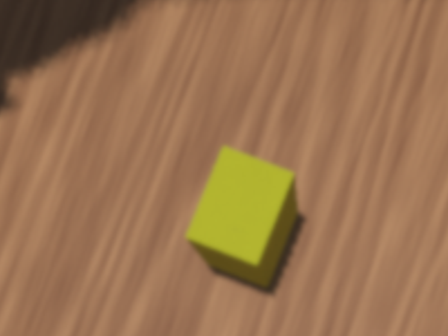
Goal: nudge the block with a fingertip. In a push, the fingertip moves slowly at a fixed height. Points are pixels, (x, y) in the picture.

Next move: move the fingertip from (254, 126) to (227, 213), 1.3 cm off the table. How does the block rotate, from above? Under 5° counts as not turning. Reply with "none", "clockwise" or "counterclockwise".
counterclockwise
